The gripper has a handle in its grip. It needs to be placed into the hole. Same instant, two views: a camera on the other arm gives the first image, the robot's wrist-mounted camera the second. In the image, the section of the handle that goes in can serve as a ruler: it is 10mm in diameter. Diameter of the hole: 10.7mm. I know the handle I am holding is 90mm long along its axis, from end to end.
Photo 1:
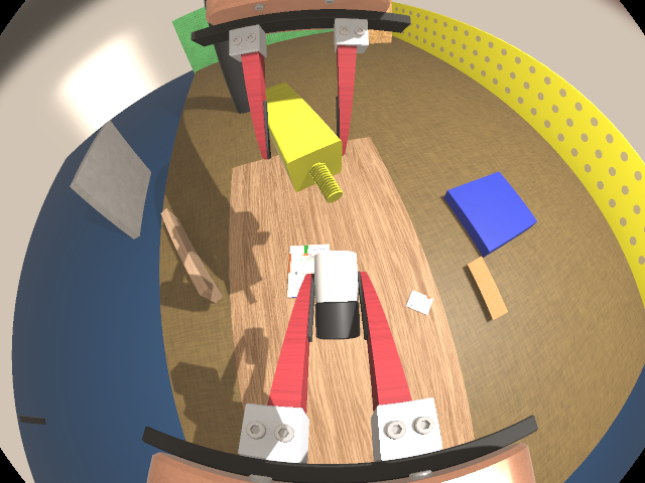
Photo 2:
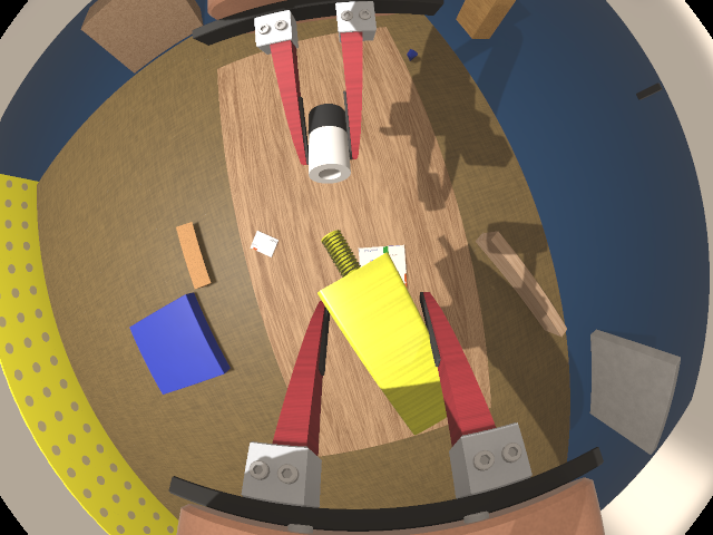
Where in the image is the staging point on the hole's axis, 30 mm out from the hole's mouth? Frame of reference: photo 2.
[333, 235]

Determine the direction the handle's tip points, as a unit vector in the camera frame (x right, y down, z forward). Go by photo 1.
[0.45, 0.85, -0.27]

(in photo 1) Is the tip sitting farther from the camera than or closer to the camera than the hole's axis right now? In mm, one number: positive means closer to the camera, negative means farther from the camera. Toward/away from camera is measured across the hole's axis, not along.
0.3

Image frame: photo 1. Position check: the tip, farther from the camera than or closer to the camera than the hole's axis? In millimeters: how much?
closer, 0.3 mm

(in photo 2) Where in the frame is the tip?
[330, 235]

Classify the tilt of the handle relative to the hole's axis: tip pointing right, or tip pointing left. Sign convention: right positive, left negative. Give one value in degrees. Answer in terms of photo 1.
25

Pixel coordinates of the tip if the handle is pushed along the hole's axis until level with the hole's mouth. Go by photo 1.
[337, 255]

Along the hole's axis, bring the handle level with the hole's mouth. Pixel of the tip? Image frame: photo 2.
[327, 174]

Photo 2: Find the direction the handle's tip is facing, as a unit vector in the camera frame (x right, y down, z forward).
[-0.50, -0.86, 0.14]

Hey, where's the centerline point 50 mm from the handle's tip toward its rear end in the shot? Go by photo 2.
[389, 336]

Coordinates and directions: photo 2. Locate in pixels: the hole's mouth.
[329, 174]

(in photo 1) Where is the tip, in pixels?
[335, 197]

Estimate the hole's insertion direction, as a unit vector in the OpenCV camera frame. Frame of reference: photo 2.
[-0.08, -0.99, 0.13]

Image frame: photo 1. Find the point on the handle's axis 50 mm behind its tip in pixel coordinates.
[295, 134]

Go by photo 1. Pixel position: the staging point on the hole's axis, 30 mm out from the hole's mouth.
[332, 198]

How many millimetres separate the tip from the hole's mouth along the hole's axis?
30.3 mm

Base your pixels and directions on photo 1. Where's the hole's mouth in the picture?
[335, 255]
